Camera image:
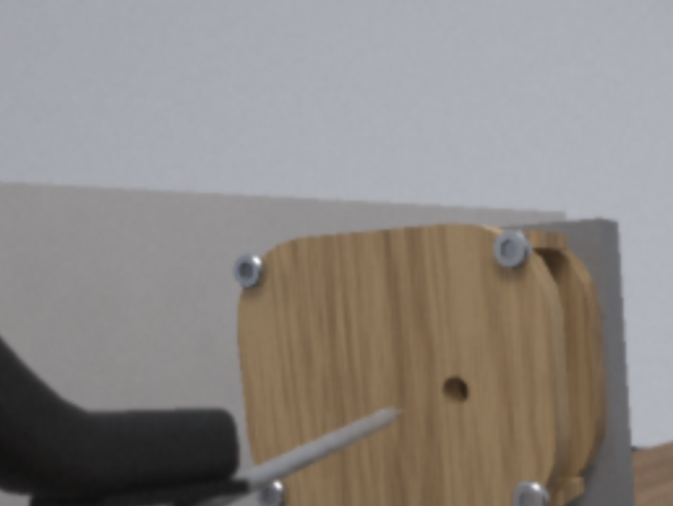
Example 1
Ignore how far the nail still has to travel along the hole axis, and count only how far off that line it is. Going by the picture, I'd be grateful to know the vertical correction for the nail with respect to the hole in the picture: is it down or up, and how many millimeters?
Up, 0.9 mm

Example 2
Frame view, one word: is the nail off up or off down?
down

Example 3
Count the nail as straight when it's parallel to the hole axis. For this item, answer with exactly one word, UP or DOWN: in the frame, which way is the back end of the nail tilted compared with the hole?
DOWN

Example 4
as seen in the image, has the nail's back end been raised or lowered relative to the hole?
it's been lowered.

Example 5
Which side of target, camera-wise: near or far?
Near.

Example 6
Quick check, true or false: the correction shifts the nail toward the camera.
False

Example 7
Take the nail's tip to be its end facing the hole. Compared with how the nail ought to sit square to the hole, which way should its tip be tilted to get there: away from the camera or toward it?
Away from the camera

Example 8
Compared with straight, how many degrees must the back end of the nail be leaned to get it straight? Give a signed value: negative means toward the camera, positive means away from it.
-1.8°
